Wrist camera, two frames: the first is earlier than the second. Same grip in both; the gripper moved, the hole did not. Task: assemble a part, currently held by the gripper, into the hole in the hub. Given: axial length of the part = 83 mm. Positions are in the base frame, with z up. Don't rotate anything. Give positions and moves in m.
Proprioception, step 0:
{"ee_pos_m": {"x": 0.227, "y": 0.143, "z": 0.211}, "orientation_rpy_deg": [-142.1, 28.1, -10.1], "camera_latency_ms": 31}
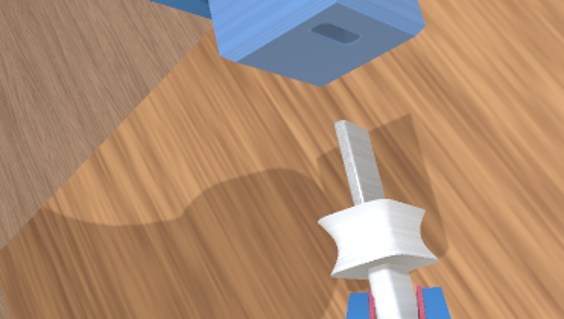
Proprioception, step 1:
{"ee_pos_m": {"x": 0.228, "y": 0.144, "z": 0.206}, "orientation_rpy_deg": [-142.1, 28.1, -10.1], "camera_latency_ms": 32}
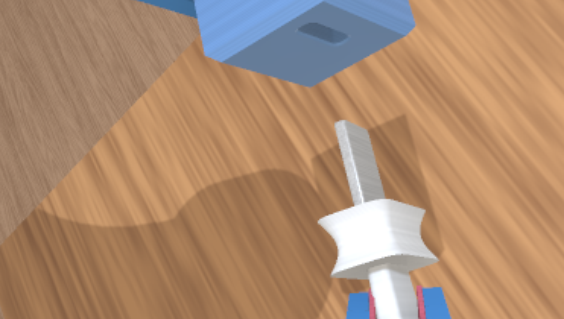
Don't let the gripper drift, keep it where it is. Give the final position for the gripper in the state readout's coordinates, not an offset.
{"x": 0.228, "y": 0.144, "z": 0.206}
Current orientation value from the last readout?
[-142.1, 28.1, -10.1]
